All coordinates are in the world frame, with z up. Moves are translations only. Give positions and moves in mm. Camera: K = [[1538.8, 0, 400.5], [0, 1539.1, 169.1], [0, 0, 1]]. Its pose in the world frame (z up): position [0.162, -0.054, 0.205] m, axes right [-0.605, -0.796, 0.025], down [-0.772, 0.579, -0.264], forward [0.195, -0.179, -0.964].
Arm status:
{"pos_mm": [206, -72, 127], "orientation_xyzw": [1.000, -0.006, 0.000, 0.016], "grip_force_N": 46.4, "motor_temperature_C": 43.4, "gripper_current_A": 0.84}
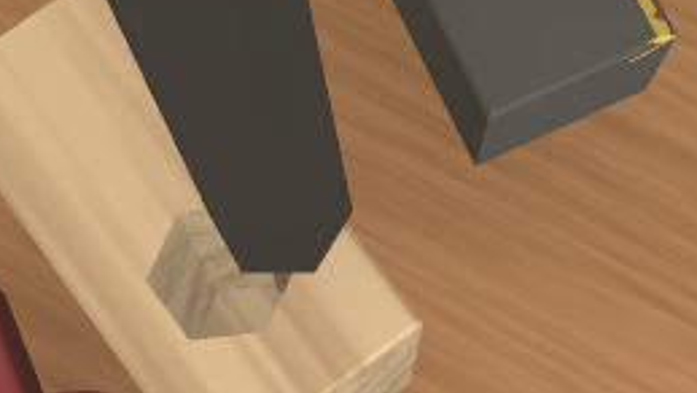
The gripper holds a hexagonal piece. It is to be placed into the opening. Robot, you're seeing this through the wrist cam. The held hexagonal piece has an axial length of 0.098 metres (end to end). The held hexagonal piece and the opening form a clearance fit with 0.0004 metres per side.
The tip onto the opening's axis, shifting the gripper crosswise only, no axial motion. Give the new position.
[206, -64, 127]
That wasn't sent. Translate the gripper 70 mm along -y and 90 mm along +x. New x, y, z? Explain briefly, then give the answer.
Now at [206, -72, 127]
Move by [90, -70, 0]
x: 206 + 90 = 296
y: -72 - 70 = -142
z: 127 + 0 = 127
Answer: [296, -142, 127]
